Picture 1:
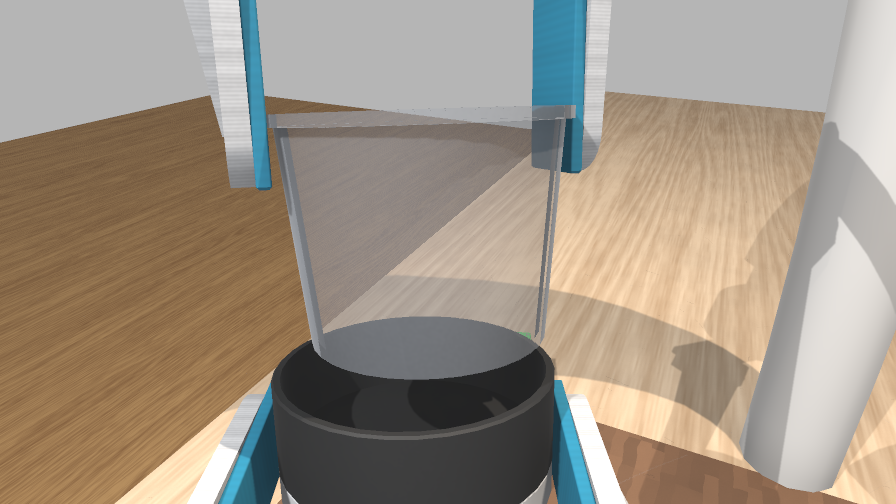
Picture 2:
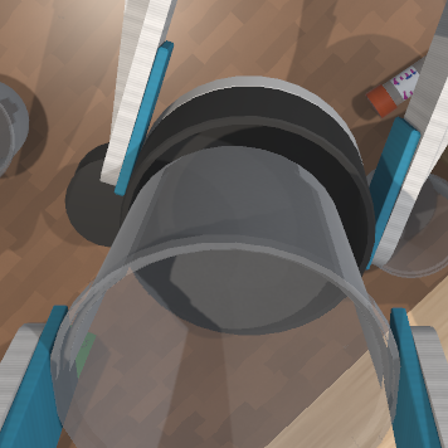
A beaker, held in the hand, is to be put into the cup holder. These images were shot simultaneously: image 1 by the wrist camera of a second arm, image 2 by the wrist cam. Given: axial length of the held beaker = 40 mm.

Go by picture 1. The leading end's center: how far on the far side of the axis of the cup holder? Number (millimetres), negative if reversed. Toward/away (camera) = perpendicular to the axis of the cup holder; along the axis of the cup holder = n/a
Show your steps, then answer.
Picture 1: leading end at [429, 328], cup holder at [414, 362]
Picture 2: leading end at [234, 243], cup holder at [247, 234]
Let g be the gap along the axis, d the offset away from picture 1's camera, and s the offset to the right in picture 1
s ≈ 3.0 mm
In picture 1 it looks 6.2 mm out along the axis: 0.91 g + 0.41 d - 0.01 s = 6.2
In picture 2 it looks 1.9 mm out along the axis: 0.53 g + 0.83 d - 0.18 s = 1.9
Solving: g = 7.8 mm, d = -2.0 mm
Answer: -2.0

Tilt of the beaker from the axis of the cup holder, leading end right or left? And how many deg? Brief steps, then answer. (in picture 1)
Leading end at [429, 328]
30 mm back along its center line: [422, 169]
If it were straight, that would be at [425, 169]
The difference has a component of 2.5 px left
At about 5.65 px/mm, that's 2.5 / 5.65 = 0.4 mm
Its tail end leans asin(0.4 / 30) = 1° that way, so its leading end points right
Answer: 1 degree right

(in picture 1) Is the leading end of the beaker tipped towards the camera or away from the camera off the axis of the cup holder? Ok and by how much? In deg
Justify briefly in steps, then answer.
If it were straight, the beaker would be seen about 69° from end-on
It's seen about 69° from end-on
Its tail end leans 69 - 69 = 0°
Answer: 0 degrees

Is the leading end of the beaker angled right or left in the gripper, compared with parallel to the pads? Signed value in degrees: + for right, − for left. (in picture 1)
+1
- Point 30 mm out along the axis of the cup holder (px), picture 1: [409, 210]
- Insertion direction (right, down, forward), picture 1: [0.02, 0.97, 0.23]
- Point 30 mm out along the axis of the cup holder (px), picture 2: [242, 327]
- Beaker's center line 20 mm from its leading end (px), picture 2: [230, 306]
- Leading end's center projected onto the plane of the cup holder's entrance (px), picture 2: [236, 223]
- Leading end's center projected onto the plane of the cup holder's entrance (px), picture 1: [430, 366]

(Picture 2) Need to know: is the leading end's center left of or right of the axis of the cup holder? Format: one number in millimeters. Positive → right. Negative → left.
-2.5

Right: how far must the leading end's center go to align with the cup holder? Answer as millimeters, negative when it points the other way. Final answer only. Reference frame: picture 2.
+2.5
